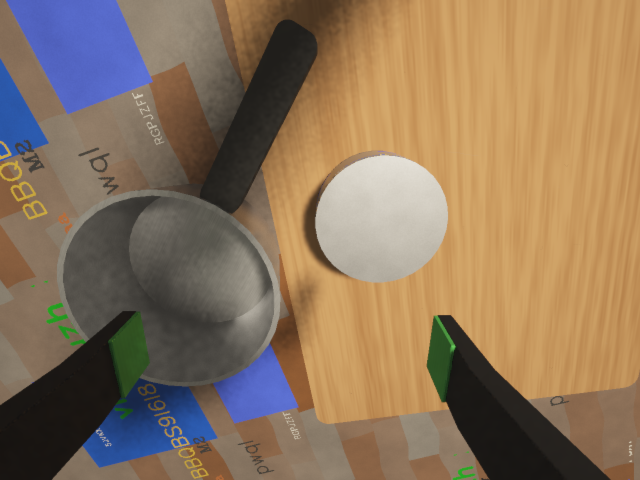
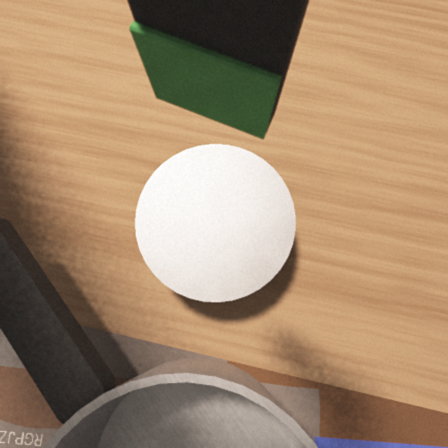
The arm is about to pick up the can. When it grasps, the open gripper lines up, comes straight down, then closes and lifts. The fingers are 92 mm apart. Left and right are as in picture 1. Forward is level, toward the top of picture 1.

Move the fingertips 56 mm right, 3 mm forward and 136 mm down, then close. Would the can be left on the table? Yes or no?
Yes

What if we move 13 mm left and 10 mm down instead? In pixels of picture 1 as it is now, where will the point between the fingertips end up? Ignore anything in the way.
[254, 321]

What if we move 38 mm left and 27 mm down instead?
[198, 297]
